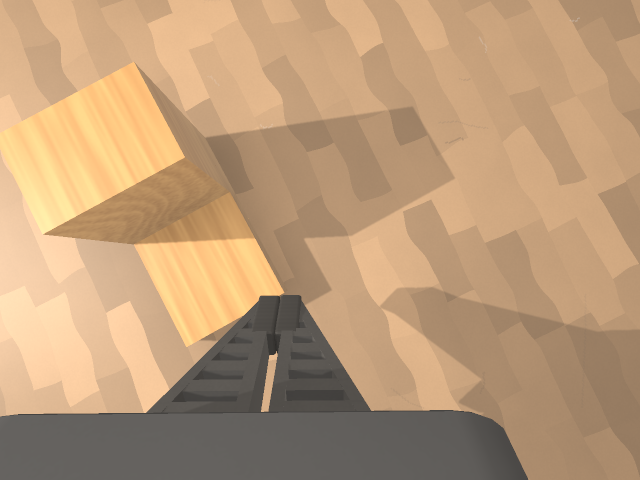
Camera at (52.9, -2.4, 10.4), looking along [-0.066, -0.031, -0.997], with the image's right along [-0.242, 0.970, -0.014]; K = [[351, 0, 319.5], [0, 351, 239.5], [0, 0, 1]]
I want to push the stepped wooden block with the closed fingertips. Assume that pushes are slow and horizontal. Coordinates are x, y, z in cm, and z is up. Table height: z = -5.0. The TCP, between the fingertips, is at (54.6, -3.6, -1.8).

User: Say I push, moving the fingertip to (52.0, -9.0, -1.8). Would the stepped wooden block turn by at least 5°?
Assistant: No.
